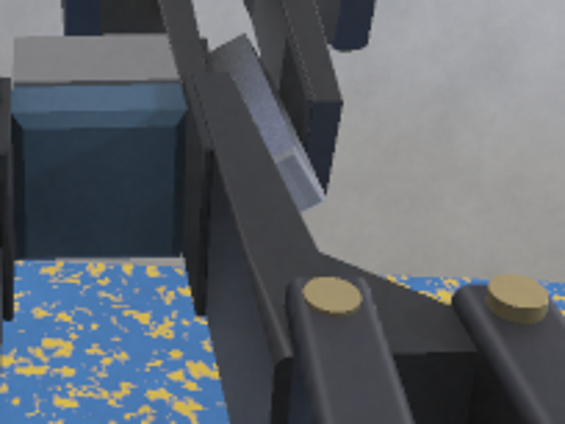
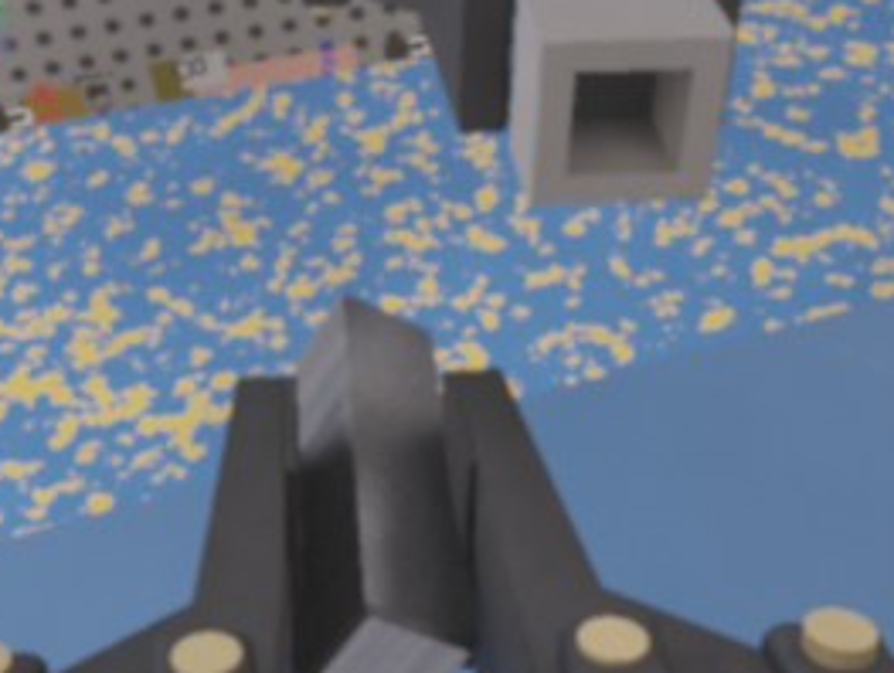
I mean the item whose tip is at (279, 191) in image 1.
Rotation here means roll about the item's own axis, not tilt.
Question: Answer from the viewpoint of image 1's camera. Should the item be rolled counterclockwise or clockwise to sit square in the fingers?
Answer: clockwise
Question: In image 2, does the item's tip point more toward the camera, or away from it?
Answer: away
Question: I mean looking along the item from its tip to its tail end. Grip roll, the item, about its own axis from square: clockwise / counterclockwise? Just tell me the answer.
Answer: counterclockwise
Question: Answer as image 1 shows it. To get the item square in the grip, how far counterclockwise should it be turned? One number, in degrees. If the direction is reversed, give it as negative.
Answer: -30
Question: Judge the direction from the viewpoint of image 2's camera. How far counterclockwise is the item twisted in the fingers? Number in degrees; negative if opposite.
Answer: -30
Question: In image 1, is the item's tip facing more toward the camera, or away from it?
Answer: toward
